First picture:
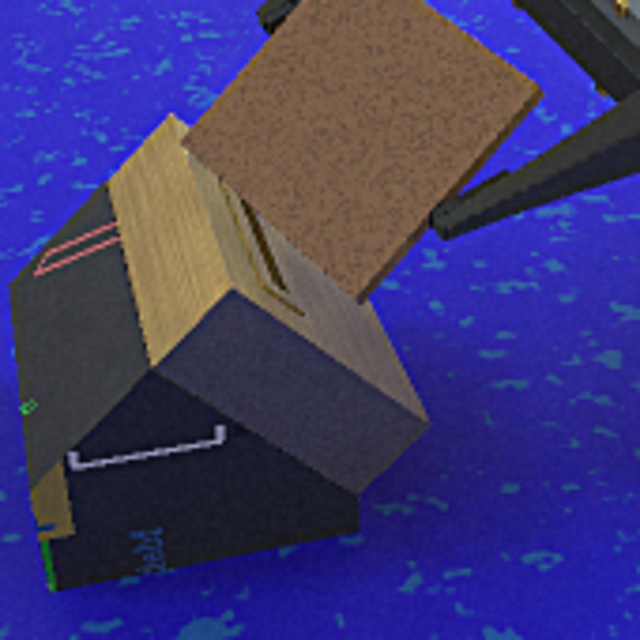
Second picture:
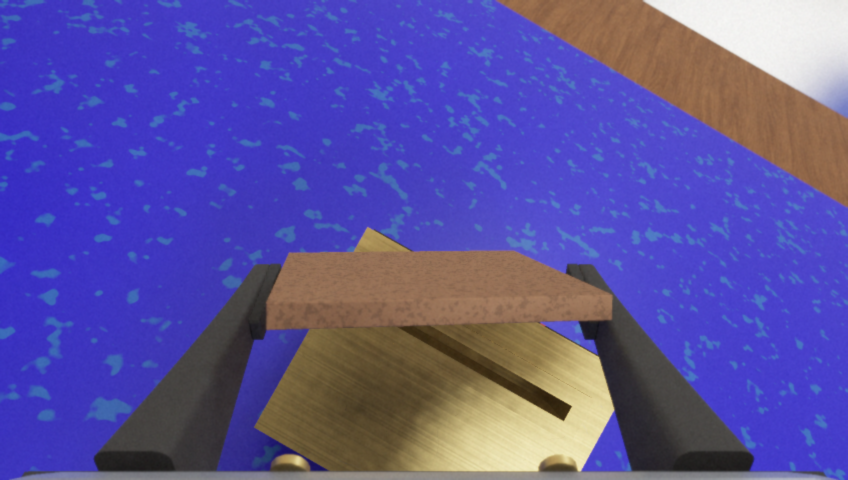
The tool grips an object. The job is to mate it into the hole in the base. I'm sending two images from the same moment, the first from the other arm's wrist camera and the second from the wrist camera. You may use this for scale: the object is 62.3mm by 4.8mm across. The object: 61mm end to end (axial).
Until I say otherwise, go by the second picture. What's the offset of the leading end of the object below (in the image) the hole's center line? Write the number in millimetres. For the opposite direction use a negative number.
-30

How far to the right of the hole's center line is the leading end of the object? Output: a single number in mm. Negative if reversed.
-20

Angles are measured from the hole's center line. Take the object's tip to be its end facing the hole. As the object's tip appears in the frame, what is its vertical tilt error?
Tip tilted up

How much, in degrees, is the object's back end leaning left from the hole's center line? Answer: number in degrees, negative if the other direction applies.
-9

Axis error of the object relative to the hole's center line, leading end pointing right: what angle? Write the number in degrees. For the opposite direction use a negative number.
-9

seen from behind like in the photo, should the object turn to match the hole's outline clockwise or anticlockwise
clockwise

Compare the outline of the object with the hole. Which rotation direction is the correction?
Clockwise
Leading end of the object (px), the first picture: [267, 220]
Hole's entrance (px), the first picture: [254, 223]
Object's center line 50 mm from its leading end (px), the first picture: [411, 54]
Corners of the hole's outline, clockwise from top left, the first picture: [224, 162], [238, 173], [288, 294], [273, 283]
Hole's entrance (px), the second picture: [474, 361]
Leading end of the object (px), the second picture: [404, 259]
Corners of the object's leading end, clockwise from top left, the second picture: [289, 252], [513, 250], [512, 266], [289, 270]
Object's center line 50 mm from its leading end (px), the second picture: [436, 298]
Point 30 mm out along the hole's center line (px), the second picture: [484, 381]
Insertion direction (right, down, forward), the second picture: [0.00, 0.03, 1.00]
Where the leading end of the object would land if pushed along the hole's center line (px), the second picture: [405, 259]
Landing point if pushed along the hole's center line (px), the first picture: [232, 255]

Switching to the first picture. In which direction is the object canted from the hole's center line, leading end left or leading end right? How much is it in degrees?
Right, 3 degrees

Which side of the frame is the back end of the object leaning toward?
Left

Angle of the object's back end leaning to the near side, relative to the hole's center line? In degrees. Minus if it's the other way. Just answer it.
-12
